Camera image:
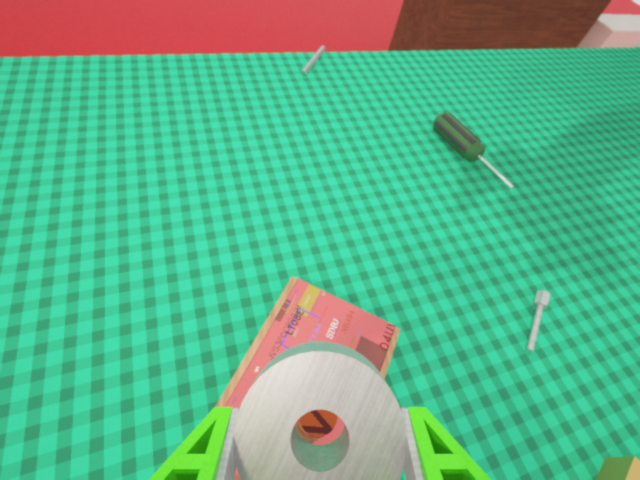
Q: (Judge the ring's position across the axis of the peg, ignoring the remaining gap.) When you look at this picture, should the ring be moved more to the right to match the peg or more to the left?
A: right

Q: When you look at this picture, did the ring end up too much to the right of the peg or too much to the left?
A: left

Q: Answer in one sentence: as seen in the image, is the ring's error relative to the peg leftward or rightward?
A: Its error is leftward.

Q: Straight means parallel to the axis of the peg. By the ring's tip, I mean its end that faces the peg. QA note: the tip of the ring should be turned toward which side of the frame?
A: Left

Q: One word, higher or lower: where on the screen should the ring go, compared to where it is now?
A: higher

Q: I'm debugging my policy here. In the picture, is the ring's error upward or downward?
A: Downward

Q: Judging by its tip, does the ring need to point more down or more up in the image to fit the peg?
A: down

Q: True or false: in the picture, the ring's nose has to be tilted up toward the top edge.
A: False

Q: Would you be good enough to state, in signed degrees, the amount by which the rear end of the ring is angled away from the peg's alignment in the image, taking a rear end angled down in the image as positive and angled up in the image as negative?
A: +28°
